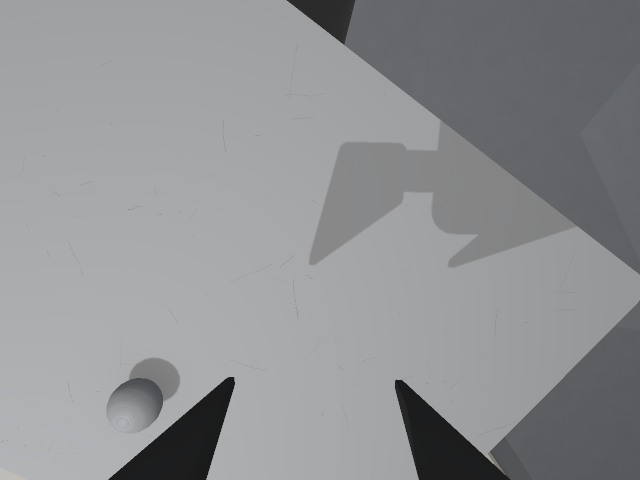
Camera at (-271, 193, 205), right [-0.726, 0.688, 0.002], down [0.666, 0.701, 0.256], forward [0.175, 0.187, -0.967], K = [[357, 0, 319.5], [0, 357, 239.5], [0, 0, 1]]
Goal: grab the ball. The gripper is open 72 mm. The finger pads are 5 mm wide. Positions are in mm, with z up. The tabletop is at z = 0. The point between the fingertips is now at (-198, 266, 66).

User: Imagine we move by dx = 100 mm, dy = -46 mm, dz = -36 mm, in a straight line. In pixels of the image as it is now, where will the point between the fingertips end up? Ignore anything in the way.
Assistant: (134, 394)

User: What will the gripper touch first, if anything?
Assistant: Nothing

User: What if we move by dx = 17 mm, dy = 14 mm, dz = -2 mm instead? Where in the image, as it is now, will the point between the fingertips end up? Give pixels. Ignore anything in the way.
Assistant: (308, 419)

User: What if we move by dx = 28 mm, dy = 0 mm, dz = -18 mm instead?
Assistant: (275, 391)

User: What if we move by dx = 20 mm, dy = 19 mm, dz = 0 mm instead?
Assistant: (311, 433)

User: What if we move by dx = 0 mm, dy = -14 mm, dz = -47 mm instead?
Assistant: (298, 313)
